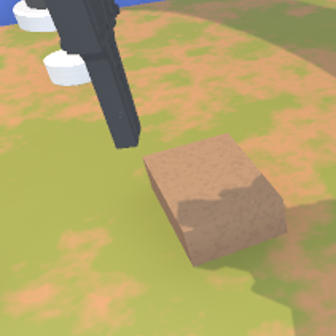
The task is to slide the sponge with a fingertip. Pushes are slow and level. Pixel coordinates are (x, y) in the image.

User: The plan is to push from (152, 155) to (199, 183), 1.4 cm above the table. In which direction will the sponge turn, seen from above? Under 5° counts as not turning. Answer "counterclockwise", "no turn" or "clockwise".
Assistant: no turn

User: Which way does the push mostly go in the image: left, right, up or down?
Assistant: right
